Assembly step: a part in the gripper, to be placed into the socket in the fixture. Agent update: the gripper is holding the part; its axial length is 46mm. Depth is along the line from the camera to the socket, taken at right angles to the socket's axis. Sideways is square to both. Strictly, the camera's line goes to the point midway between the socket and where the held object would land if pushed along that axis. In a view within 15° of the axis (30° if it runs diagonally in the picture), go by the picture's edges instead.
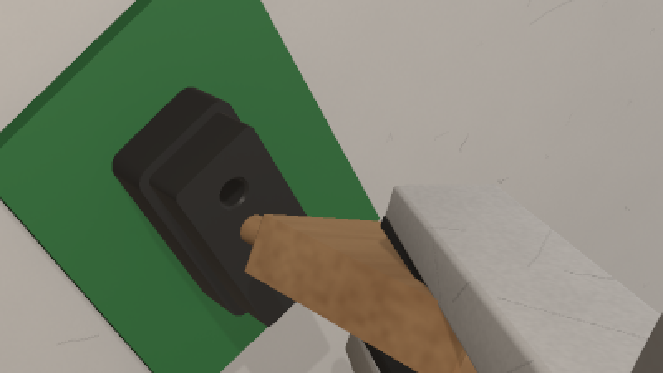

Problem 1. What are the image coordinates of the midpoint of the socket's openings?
x=260, y=232
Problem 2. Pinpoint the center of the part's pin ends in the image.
x=300, y=230
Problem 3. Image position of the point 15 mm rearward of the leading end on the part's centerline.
x=367, y=263
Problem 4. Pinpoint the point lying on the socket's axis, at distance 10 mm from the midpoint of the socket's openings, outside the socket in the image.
x=297, y=255
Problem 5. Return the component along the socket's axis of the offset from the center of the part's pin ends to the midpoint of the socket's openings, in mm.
10.3 mm
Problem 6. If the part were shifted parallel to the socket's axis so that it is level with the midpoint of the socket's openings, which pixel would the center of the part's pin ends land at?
x=260, y=207
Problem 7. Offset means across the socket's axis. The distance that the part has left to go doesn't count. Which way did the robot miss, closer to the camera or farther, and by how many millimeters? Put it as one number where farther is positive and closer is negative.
-3.5 mm
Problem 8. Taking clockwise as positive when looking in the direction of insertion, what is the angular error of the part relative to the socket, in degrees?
-37.3°
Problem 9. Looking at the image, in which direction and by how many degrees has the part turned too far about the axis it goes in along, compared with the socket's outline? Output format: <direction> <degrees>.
counterclockwise 37.3
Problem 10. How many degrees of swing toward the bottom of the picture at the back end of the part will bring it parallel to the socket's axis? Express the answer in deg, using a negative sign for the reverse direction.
2.6
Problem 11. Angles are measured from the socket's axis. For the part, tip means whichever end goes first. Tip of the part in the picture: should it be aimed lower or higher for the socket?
higher
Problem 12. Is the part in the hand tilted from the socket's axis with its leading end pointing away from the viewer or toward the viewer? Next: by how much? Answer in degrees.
toward, 0.8°
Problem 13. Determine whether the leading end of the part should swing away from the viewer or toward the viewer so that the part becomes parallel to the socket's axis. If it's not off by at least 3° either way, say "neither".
neither
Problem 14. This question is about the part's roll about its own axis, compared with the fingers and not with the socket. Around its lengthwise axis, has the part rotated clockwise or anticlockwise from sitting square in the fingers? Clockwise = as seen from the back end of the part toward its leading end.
clockwise
